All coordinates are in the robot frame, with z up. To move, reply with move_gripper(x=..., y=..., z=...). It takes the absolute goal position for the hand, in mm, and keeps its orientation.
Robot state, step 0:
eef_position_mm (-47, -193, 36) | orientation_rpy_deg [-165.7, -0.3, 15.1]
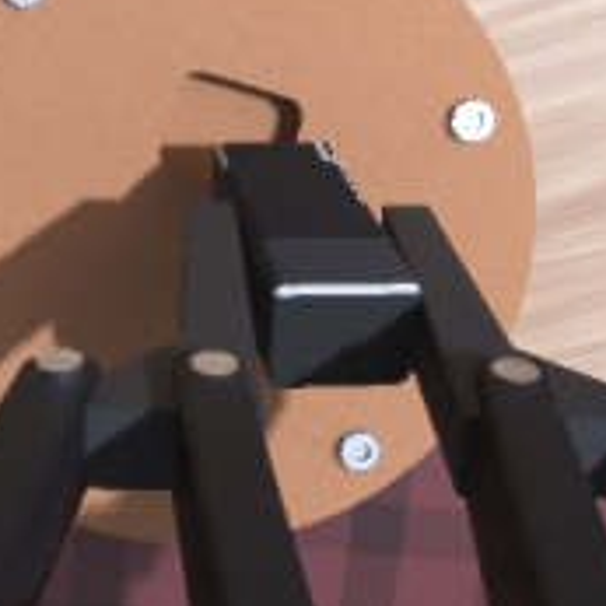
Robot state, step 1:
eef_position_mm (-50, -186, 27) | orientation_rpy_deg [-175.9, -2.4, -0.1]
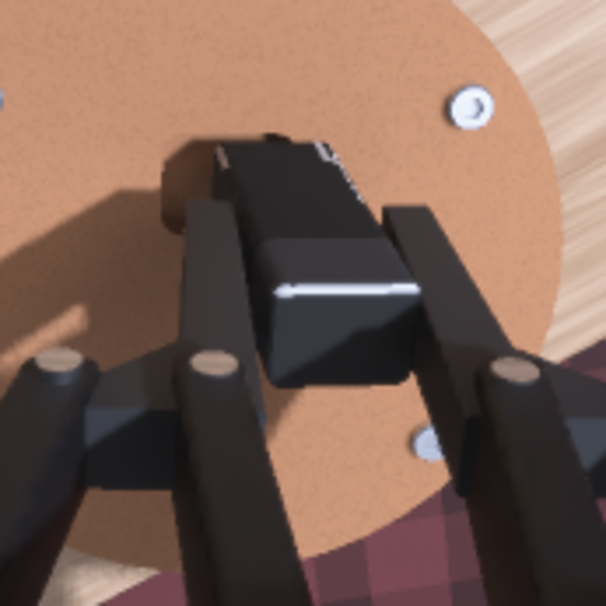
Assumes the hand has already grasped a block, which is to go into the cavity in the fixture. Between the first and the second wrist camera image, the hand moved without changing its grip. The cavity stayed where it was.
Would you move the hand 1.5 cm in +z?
move_gripper(x=-50, y=-186, z=42)
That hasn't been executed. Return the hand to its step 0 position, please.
move_gripper(x=-47, y=-193, z=36)
